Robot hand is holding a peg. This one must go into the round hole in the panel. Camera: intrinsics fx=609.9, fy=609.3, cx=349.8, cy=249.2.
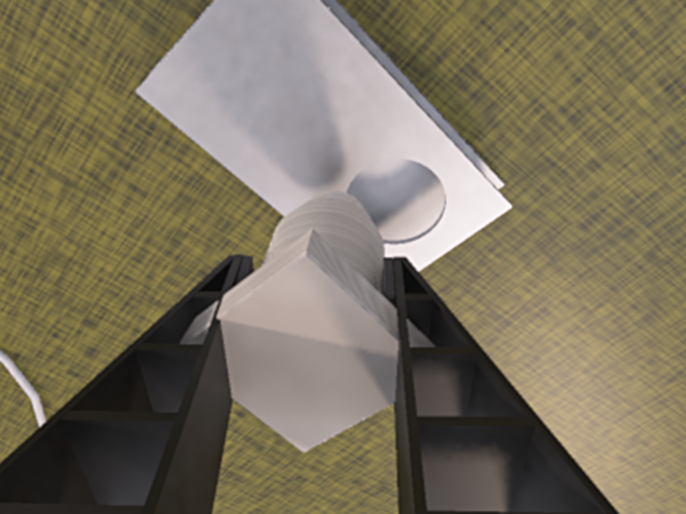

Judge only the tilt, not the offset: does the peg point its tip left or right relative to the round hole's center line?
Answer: Right
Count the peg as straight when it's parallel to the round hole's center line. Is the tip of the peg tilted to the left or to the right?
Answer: The tip is tilted to the right.
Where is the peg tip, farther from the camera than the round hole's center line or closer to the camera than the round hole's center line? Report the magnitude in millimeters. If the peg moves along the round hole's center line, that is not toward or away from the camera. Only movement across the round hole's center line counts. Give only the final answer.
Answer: Closer, 0.9 mm
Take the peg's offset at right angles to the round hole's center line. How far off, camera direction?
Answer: 0.9 mm too close to the camera.
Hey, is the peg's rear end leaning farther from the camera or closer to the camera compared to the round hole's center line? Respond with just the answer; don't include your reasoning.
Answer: Closer
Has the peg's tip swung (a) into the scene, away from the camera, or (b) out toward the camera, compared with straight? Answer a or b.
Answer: a
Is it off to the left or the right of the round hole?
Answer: left
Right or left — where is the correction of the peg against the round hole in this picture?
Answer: Right
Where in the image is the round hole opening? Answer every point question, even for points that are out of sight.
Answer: (395, 203)
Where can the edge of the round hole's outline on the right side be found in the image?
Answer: (446, 203)
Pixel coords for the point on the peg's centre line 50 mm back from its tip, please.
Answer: (312, 326)
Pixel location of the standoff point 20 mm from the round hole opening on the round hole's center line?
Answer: (398, 240)
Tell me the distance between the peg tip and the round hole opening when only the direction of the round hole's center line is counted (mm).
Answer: 9.6 mm
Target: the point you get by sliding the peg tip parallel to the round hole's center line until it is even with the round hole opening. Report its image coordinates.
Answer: (336, 201)
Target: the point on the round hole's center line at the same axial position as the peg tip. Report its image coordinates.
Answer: (396, 220)
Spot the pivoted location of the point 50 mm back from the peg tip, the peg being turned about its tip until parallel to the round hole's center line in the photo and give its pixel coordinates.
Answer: (327, 336)
